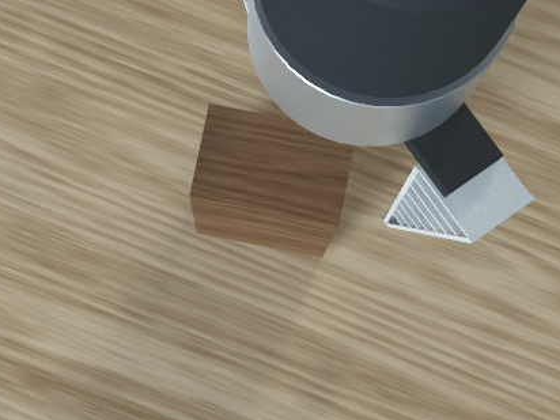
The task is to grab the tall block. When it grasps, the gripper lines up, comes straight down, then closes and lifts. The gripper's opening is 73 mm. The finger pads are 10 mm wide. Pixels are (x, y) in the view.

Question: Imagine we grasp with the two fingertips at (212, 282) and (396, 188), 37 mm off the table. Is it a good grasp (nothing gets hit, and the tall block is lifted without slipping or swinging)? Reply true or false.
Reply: false
